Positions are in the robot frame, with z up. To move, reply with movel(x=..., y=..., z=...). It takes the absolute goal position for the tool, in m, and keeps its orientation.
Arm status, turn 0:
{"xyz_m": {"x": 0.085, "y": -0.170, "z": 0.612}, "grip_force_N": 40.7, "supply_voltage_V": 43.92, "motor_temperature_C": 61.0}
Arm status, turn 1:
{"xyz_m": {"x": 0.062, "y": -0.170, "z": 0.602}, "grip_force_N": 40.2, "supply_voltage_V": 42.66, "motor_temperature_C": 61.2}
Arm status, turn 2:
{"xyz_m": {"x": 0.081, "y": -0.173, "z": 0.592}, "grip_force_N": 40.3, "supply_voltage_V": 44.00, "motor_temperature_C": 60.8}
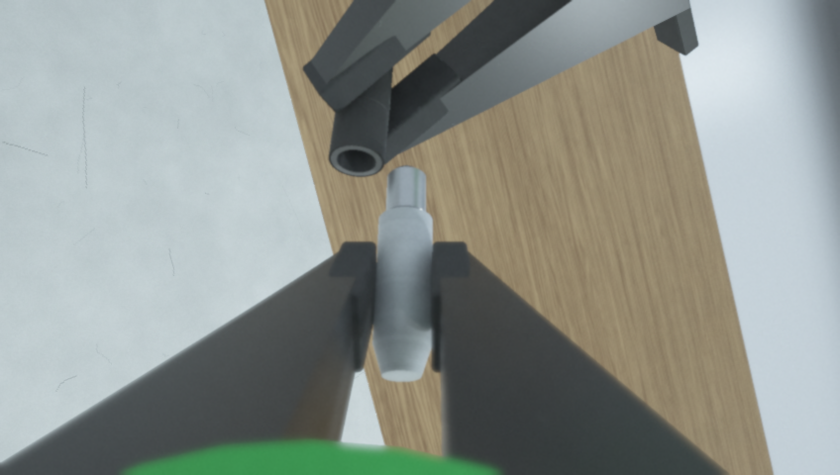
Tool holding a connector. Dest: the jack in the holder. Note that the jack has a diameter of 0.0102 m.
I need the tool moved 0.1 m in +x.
movel(x=0.181, y=-0.173, z=0.592)
